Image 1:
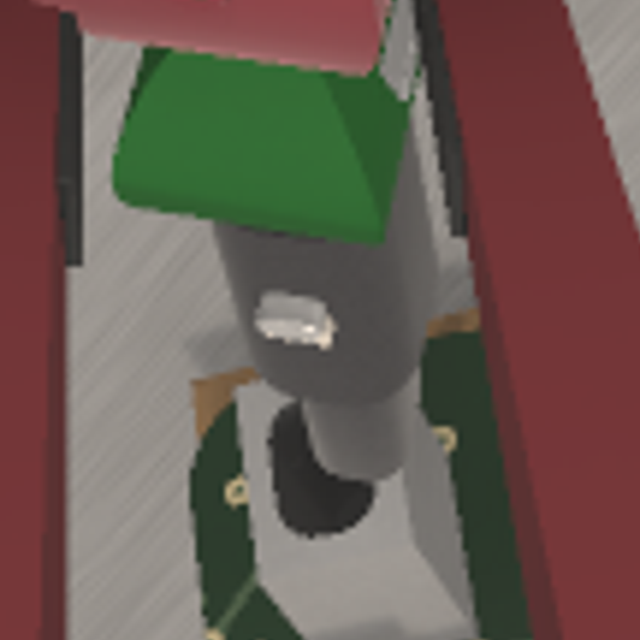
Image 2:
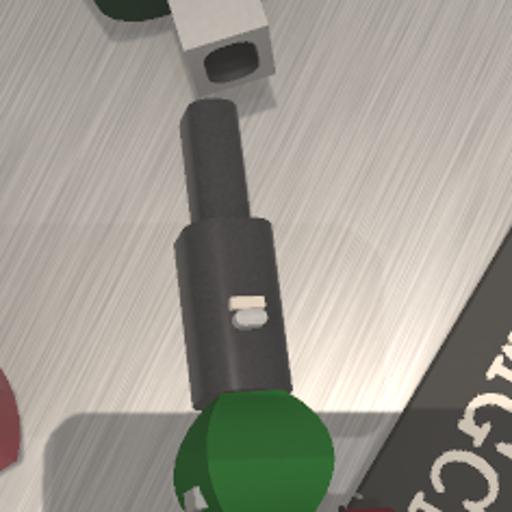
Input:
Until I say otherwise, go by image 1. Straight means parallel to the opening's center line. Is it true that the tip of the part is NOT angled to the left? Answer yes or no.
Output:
no
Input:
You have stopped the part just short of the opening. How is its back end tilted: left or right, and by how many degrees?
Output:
Right, 10.1°
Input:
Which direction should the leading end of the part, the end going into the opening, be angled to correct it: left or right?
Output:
right
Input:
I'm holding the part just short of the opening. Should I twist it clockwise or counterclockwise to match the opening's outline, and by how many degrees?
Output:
Counterclockwise, 20.1 degrees.
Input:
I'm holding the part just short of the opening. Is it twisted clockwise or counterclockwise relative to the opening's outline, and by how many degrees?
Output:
Clockwise, 20.1 degrees.
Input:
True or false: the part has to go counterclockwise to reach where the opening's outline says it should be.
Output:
True.
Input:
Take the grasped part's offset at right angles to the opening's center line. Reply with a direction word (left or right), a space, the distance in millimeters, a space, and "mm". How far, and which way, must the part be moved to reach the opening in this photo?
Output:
left 4 mm
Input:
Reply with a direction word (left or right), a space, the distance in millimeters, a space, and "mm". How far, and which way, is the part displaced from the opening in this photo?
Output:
right 4 mm
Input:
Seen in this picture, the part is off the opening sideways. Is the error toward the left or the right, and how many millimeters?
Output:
Toward the right, 4 mm
